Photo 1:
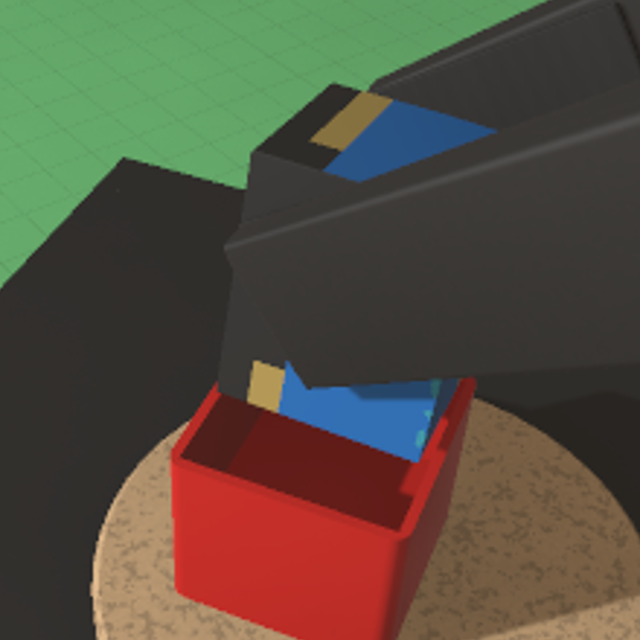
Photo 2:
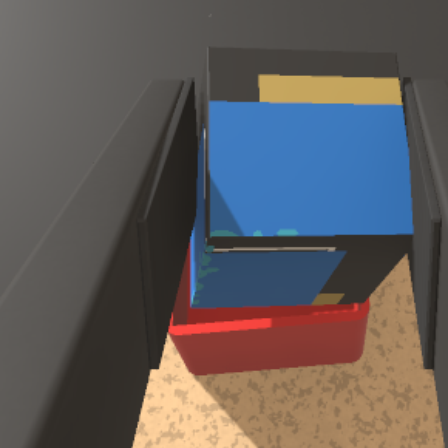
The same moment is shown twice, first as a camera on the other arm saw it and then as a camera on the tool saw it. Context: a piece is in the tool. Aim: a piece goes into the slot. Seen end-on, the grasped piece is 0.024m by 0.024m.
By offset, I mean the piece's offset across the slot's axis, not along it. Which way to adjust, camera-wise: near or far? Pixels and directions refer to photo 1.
Near.

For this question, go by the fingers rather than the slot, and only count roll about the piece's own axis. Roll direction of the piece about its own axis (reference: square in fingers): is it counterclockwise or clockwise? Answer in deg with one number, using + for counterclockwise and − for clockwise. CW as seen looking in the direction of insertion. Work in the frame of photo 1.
+4.5

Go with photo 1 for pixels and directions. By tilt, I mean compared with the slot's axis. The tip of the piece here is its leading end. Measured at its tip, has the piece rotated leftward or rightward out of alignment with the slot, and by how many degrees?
Leftward, 5.3°

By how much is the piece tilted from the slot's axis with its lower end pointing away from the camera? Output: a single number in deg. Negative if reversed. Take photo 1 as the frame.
-9.7

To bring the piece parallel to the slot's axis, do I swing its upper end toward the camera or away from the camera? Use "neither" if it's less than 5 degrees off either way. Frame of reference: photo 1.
Toward

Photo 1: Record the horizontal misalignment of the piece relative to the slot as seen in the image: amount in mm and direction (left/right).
2.0 mm right

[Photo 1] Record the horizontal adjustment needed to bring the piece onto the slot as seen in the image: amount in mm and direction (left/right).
2.0 mm left
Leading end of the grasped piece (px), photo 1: [349, 375]
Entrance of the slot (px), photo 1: [328, 417]
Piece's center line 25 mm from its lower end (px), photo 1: [392, 181]
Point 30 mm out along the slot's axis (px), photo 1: [348, 211]
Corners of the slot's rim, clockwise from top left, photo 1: [268, 320], [466, 380], [398, 532], [178, 457]
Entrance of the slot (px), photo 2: [263, 227]
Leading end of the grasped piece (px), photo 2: [274, 221]
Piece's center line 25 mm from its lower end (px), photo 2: [304, 151]
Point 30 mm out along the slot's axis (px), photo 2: [249, 138]
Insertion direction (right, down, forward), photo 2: [0.00, 0.57, 0.82]
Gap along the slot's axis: 0.0059 m
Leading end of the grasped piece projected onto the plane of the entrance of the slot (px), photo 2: [276, 236]
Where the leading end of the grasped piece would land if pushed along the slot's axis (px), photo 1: [345, 411]
